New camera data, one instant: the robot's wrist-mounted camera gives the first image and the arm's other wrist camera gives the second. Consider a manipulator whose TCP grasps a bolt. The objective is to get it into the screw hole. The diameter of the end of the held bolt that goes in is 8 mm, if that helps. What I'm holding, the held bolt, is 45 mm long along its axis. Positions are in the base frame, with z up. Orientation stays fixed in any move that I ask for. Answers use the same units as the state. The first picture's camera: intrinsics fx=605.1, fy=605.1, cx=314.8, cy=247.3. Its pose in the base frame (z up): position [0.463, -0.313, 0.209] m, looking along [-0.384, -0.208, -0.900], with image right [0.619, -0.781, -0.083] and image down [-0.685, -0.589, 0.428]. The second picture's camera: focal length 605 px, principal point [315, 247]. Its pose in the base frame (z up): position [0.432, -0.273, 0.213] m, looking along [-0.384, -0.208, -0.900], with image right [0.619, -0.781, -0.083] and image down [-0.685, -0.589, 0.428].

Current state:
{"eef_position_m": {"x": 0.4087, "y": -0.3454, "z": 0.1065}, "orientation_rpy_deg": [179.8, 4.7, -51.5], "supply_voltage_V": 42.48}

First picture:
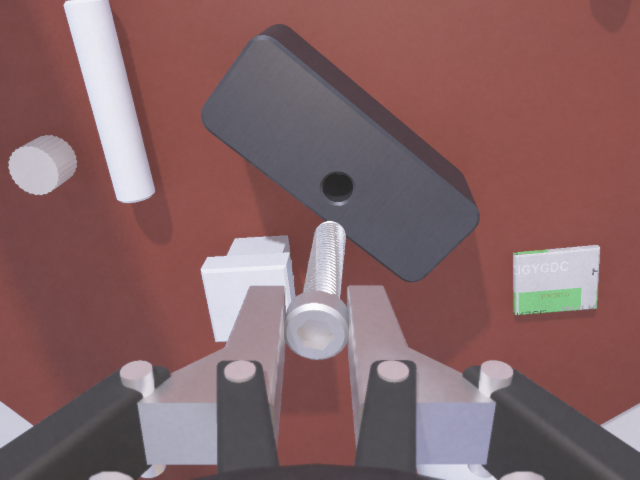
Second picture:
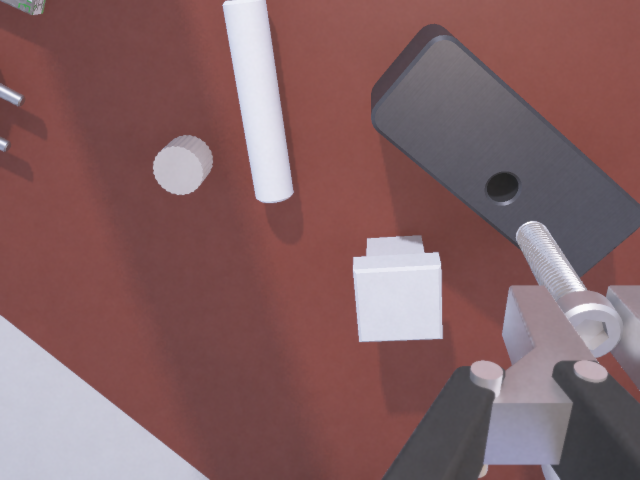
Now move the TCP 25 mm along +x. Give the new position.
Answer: {"x": 0.4337, "y": -0.3454, "z": 0.1065}
